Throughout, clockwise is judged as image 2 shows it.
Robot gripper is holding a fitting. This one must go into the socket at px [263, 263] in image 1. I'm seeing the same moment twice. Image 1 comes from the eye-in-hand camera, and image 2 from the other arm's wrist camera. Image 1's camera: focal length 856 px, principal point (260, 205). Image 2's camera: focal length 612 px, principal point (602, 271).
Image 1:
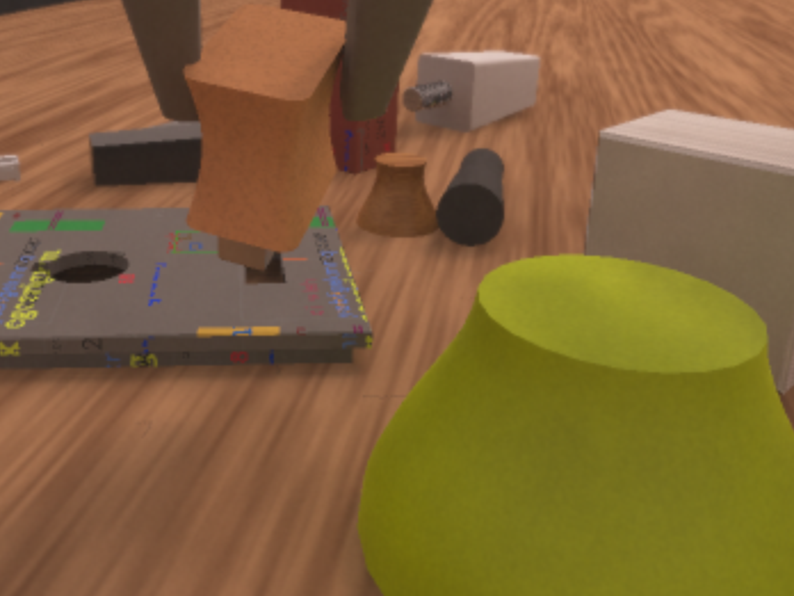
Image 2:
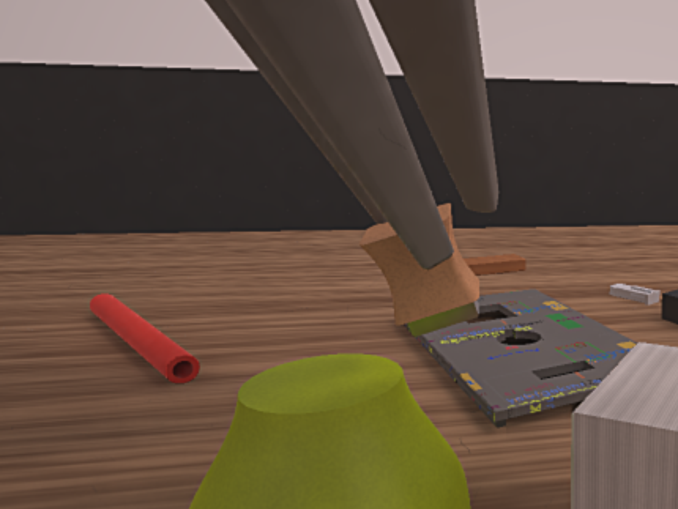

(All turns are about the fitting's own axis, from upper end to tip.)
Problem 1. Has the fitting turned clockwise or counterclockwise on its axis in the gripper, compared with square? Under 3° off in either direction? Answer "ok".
Clockwise
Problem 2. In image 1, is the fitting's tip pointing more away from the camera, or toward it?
Away
